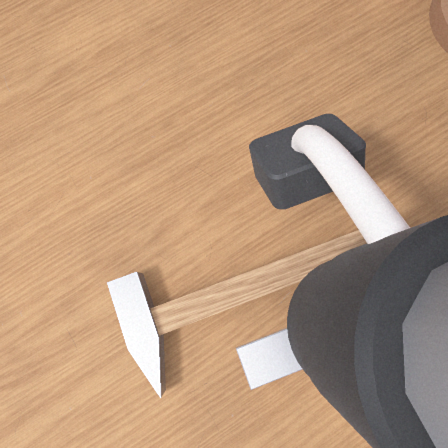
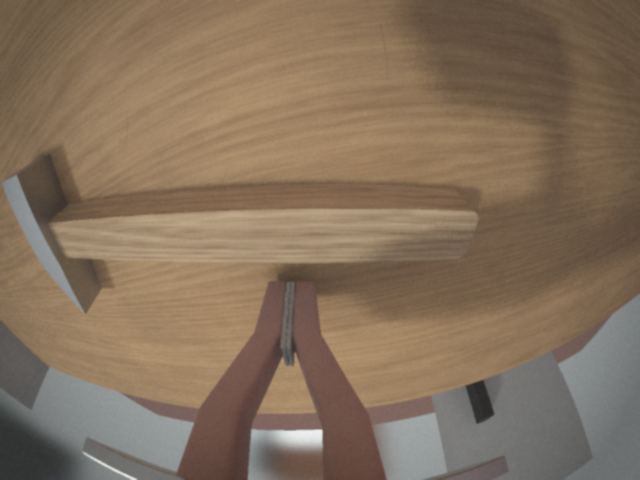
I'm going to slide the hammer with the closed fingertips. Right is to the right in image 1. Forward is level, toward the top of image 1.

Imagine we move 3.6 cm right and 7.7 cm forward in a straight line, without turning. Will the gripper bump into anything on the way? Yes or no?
Yes
